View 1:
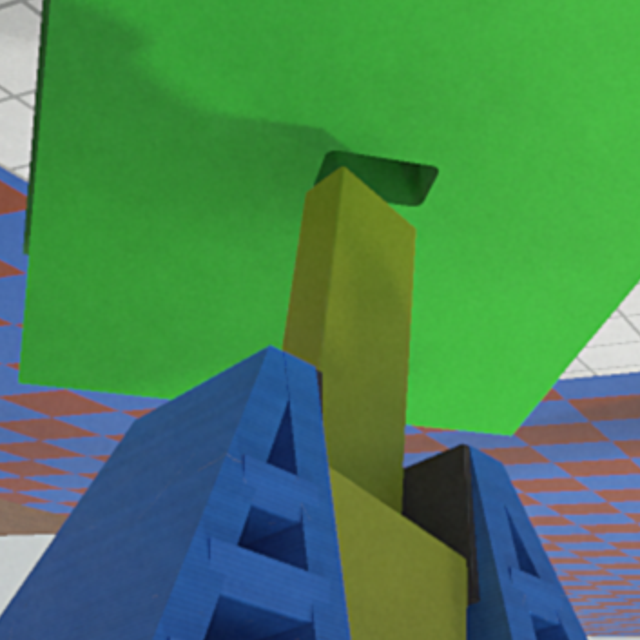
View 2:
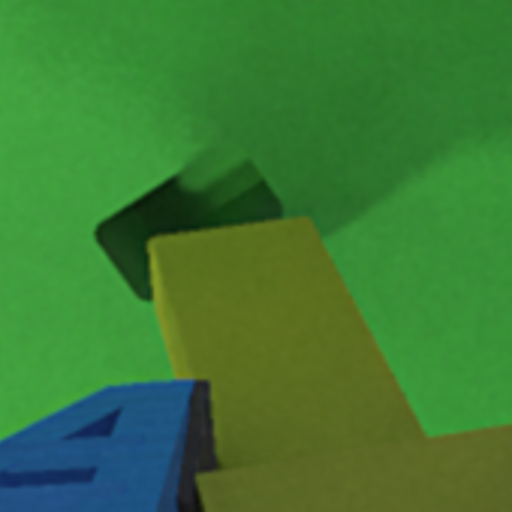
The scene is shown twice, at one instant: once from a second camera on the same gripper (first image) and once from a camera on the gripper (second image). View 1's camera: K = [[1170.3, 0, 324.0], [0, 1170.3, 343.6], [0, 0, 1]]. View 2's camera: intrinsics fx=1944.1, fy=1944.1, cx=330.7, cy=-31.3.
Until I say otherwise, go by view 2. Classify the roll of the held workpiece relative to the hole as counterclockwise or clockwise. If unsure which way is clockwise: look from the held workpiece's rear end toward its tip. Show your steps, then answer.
Across its tip, its midline runs from [152, 276] to [313, 253]
Matched to the hole, that would run from [166, 312] to [300, 217]
So it's rolled about 30° clockwise
So: Clockwise

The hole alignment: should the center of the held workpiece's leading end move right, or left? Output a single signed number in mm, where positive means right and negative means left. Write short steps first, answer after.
Tip at [233, 265], hole at [188, 222]
Gap along the axis ≈ 7.4 mm
Pushed straight in, it lands at [238, 229]
Its miss has a component of 49.9 px right
Scale that way ≈ 13.07 px/mm
Offset = 49.9 / 13.07 = 3.8 mm
So: -3.8

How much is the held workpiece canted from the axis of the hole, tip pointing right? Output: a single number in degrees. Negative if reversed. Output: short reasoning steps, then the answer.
Tip at [233, 265]
30 mm back along its center line: [315, 465]
If it were straight, that would be at [207, 454]
The difference has a component of 108.8 px right
At about 17.21 px/mm, that's 108.8 / 17.21 = 6.3 mm
Its rear end leans asin(6.3 / 30) = 12° that way, so its tip points left
So: -12
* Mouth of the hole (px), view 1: [375, 179]
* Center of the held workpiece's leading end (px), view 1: [361, 212]
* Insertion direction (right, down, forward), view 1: [-0.03, -0.84, 0.54]
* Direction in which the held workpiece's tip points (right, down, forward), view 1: [0.09, -0.73, 0.68]
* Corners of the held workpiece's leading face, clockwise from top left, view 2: [148, 238], [310, 215], [316, 291], [155, 314]
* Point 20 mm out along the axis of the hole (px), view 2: [166, 326]
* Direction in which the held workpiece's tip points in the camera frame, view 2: [-0.21, -0.24, 0.95]
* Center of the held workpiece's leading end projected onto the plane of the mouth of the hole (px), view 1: [358, 161]

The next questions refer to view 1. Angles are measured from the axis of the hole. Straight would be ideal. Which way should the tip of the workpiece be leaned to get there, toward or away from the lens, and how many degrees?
Toward the lens, 11°

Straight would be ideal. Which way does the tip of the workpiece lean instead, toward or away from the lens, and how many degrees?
Away from the lens, 11°

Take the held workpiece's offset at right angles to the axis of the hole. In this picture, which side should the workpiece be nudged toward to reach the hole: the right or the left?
It should be nudged toward the right.

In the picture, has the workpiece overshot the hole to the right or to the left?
It has overshot to the left.
